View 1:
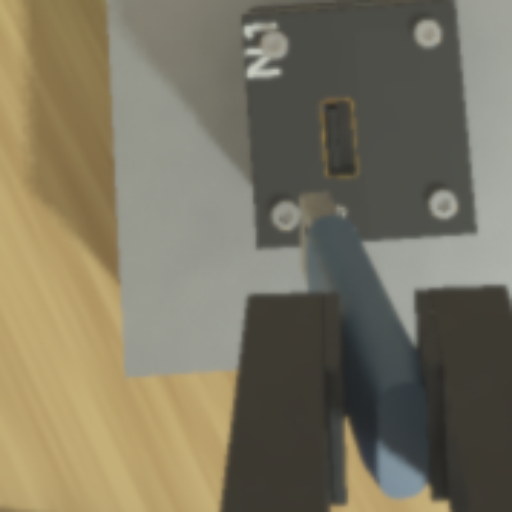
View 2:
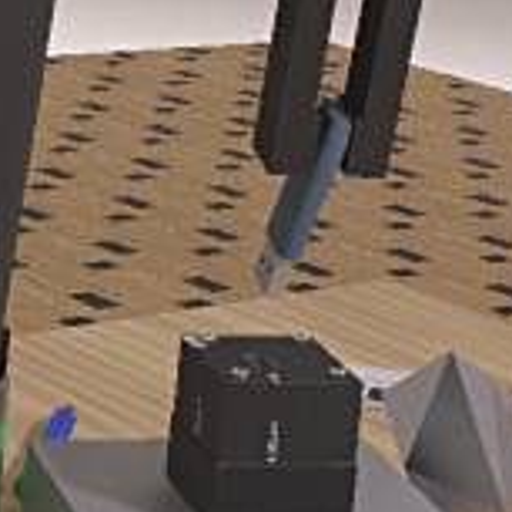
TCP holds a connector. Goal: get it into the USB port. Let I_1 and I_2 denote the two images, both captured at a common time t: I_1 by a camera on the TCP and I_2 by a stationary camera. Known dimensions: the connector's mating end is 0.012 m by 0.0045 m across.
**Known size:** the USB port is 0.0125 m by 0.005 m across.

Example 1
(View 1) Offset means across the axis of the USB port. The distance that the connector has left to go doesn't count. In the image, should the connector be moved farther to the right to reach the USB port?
Yes
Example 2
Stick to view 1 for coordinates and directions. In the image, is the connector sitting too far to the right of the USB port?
No
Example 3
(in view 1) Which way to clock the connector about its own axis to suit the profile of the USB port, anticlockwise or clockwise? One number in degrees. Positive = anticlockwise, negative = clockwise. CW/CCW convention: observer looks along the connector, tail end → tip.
2
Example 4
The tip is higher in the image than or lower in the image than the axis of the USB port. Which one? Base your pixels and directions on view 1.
Lower
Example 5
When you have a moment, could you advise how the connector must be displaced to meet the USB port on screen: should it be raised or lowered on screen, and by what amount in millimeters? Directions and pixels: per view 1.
Raised, 10 mm
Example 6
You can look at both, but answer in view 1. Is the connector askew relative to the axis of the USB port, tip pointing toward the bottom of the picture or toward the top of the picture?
Up
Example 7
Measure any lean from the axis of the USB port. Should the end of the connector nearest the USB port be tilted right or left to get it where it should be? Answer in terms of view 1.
right
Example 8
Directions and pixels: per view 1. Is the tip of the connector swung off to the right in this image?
No.
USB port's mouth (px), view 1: (339,138)
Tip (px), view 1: (314,230)
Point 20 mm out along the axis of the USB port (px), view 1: (339,156)
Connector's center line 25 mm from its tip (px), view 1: (350,315)
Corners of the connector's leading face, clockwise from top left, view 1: (299,193), (328,190), (330,267), (301,270)
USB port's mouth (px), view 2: (261,361)
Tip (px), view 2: (266,285)
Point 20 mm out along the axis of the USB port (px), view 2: (268,287)
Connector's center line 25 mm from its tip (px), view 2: (300,201)
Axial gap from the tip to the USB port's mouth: 23 mm
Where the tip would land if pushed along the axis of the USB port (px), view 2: (257,373)
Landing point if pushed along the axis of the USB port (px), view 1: (317,200)
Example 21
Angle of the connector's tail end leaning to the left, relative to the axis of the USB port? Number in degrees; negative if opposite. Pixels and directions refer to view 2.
-15
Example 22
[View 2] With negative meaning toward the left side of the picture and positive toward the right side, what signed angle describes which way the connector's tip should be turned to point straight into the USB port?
+15°
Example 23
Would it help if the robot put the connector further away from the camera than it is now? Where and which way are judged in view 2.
Yes
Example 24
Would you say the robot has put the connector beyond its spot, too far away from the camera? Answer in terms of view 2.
No
